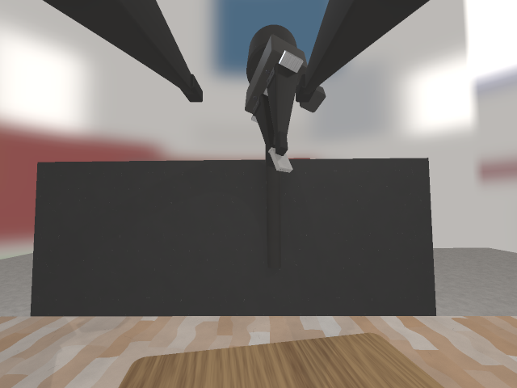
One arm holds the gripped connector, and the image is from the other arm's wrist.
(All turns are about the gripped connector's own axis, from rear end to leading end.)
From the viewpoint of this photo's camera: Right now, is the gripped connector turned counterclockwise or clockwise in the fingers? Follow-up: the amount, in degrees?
5.3 degrees clockwise
